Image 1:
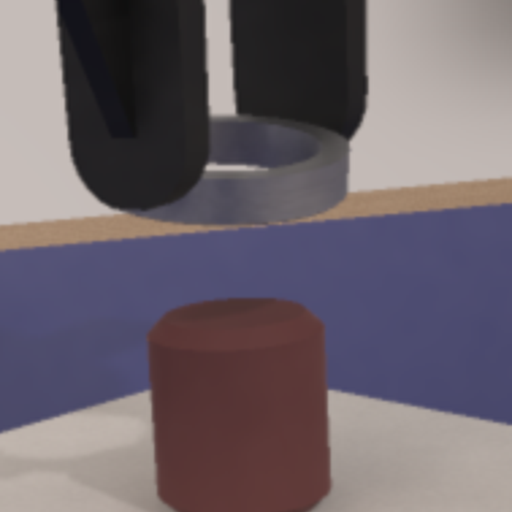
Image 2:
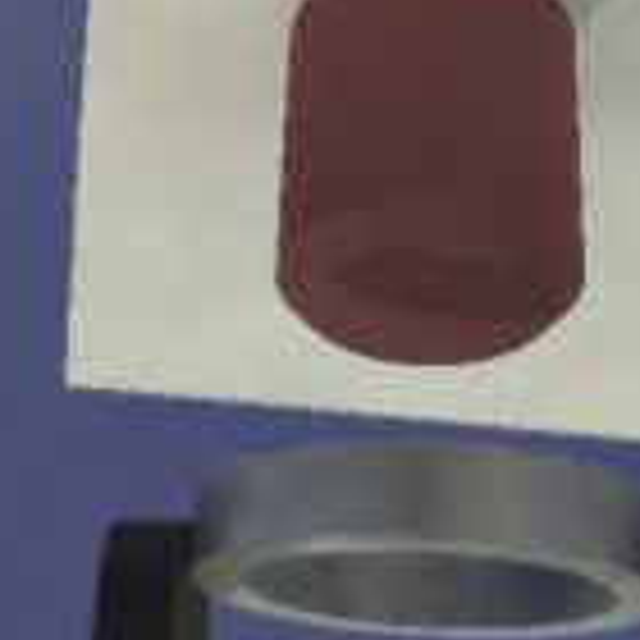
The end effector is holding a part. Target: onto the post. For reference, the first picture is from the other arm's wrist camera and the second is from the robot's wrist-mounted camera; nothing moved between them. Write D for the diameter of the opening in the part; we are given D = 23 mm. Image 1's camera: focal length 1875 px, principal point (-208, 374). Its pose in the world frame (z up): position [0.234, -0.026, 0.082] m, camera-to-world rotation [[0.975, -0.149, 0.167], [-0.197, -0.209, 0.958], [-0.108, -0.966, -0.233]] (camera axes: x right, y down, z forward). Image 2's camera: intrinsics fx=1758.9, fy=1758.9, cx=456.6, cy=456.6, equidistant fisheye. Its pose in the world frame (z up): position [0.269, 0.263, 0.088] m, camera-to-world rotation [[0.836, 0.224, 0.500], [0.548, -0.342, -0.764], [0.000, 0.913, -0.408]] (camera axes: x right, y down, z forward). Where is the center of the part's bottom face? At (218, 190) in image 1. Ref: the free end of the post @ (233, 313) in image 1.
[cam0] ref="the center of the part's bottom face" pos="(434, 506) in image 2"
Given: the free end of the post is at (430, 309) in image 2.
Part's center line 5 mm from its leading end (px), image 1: (219, 148)
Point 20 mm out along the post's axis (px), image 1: (224, 144)
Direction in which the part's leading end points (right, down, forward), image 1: [0.04, 0.93, 0.36]
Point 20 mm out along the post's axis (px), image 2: (427, 598)
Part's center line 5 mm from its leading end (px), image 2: (430, 586)
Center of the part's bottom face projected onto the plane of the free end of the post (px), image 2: (436, 298)
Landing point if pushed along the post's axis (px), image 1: (224, 311)

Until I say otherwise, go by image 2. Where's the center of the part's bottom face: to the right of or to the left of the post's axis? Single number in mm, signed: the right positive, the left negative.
0.4

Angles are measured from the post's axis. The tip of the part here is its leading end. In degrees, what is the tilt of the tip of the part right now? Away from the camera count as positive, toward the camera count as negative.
-8.2°

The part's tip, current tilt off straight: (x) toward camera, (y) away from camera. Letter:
x

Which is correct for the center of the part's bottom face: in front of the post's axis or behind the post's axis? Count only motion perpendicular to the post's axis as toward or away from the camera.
In front

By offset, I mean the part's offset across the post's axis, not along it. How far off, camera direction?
1.5 mm too close to the camera.

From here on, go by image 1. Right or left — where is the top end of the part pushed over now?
It is pushed over to the right.

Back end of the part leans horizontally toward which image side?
Right
